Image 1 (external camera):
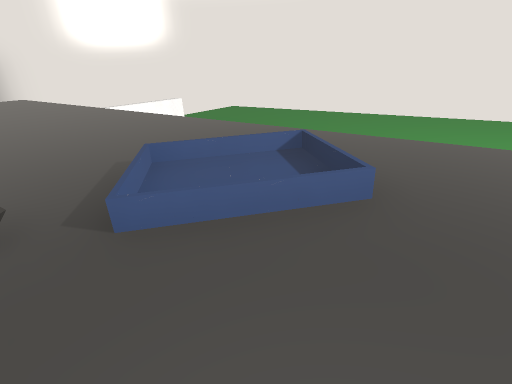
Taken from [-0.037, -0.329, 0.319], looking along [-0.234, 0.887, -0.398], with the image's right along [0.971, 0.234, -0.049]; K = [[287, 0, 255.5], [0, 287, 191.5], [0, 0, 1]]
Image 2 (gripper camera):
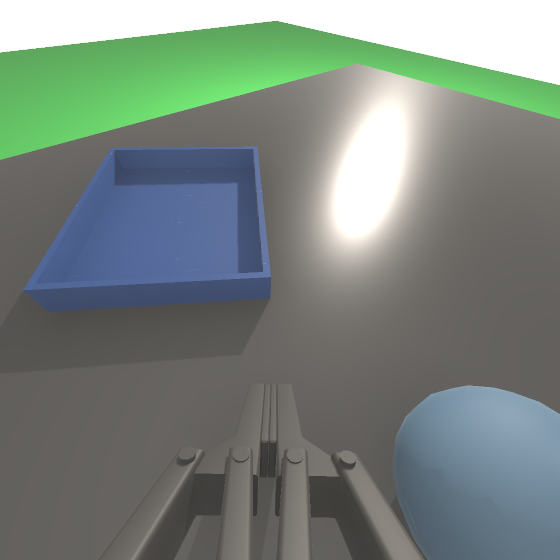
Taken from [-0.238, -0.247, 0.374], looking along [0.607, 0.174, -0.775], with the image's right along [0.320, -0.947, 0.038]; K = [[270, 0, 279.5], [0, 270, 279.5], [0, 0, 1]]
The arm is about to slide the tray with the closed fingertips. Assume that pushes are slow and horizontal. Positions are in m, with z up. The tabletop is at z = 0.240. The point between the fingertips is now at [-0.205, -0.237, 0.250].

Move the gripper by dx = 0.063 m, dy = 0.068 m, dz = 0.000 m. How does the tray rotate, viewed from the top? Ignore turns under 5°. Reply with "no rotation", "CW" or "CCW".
no rotation

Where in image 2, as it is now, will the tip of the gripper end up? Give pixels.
[201, 258]

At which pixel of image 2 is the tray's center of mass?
[178, 215]

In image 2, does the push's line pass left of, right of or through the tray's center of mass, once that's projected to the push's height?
Through it
